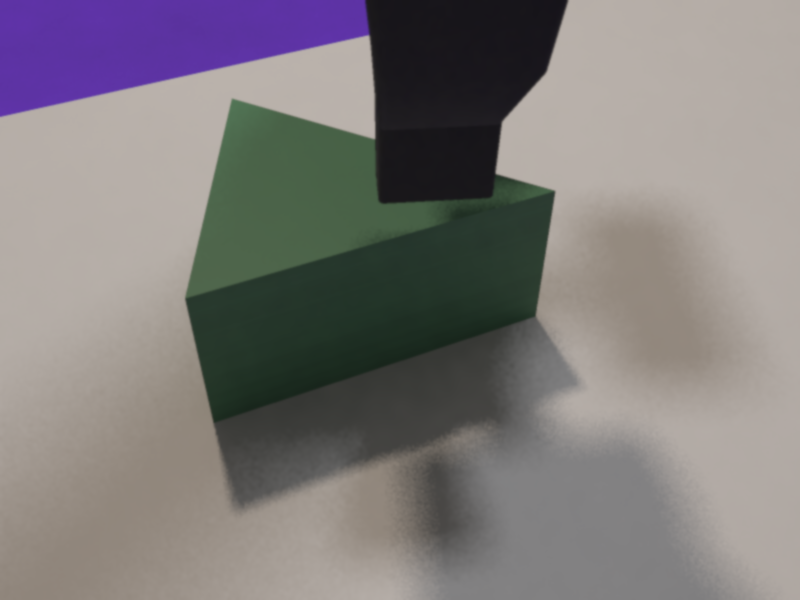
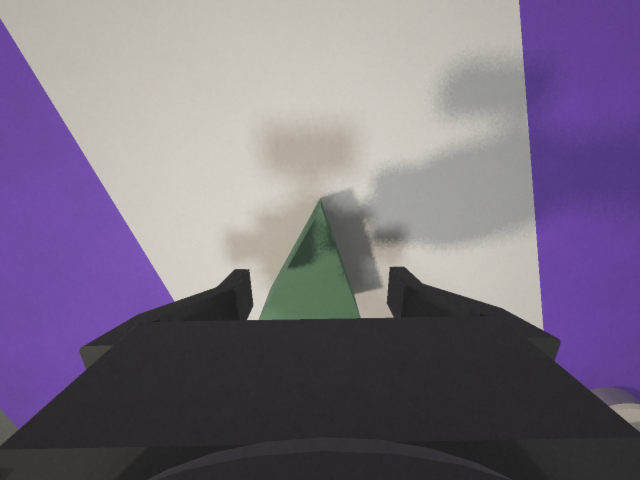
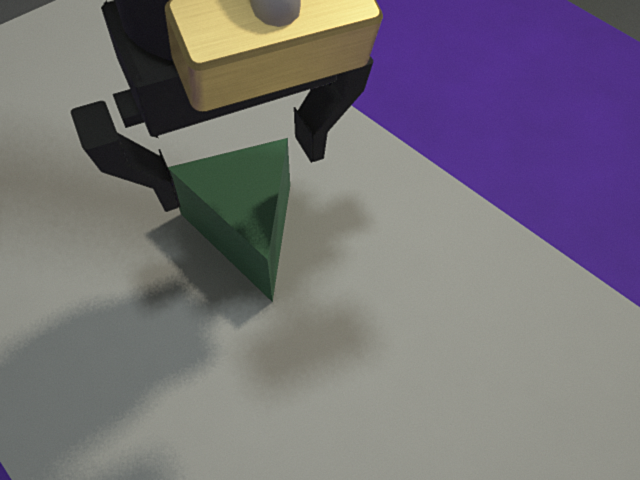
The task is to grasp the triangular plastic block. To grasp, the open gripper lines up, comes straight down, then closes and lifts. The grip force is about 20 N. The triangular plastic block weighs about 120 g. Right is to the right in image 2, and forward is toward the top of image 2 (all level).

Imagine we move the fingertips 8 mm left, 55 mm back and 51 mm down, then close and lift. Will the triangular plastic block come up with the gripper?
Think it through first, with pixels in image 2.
Open fingertips: (264, 318) and (352, 317)
Their height above the table: 26 mm
Way in: a finger hits the triangular plastic block at (357, 319).
Answer: No.
